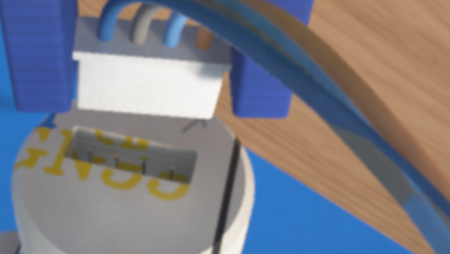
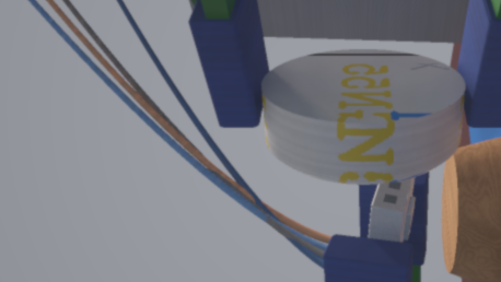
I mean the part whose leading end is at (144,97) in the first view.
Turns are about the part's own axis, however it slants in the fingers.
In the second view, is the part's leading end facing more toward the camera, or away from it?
Toward
